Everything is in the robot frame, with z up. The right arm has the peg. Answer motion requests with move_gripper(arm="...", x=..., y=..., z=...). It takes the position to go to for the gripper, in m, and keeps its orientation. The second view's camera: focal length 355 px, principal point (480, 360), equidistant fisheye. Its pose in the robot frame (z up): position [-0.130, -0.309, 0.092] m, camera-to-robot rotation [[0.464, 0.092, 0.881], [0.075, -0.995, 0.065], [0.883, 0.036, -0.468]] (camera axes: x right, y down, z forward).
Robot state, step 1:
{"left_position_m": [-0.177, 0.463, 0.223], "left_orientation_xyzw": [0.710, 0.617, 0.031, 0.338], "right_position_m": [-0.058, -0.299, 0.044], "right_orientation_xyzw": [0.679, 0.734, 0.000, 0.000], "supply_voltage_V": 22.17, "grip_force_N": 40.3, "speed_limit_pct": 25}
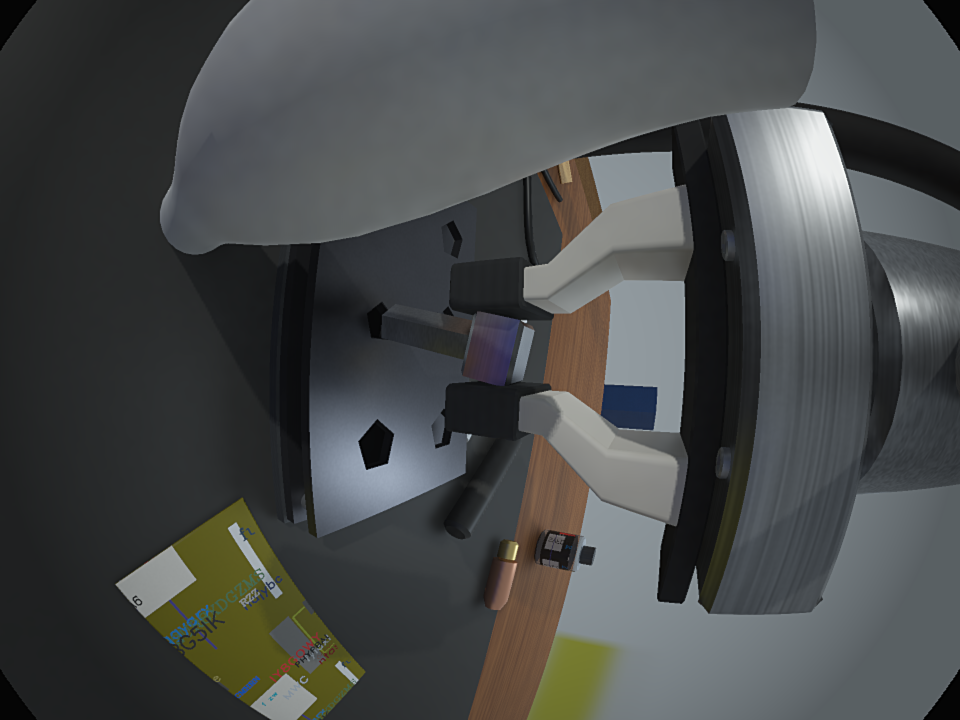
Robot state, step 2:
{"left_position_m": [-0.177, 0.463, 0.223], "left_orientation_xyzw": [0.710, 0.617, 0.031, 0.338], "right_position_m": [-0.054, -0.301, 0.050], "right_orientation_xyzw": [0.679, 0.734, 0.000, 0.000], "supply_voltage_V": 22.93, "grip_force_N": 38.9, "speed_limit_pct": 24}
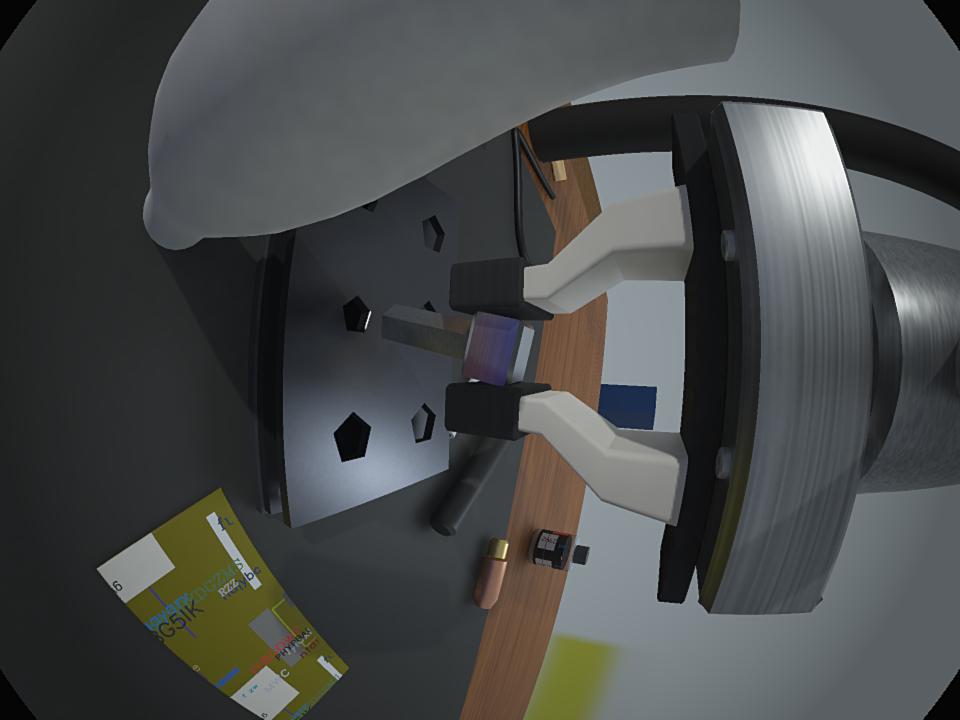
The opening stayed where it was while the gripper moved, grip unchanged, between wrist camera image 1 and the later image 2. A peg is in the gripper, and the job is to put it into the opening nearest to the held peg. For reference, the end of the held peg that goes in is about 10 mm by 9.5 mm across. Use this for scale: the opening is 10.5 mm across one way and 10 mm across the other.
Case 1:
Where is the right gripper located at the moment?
[-0.054, -0.301, 0.050]
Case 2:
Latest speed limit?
24%
